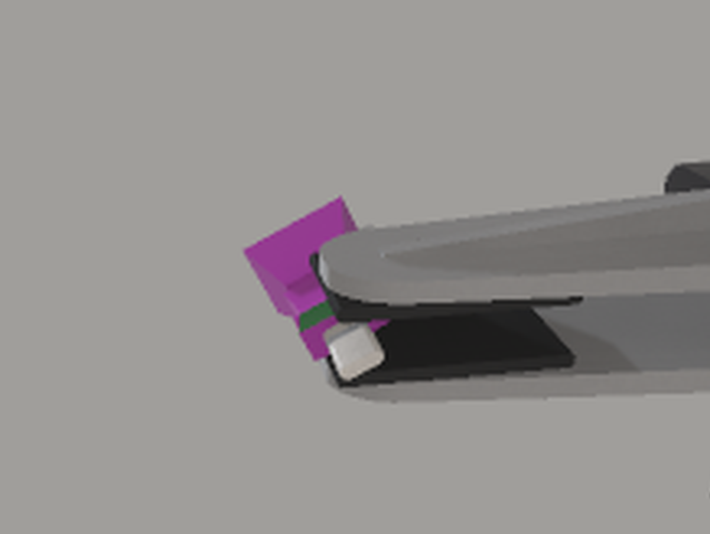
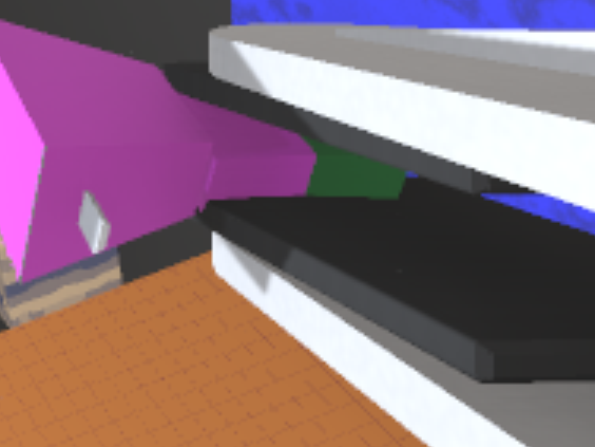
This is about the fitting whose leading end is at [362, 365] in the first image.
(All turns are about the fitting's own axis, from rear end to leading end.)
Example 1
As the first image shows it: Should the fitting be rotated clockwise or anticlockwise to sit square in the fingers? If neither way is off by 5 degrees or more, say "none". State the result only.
clockwise
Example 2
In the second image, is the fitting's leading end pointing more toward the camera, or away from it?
away
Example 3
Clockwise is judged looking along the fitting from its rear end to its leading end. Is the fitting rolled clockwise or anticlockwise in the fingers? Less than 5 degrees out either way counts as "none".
clockwise
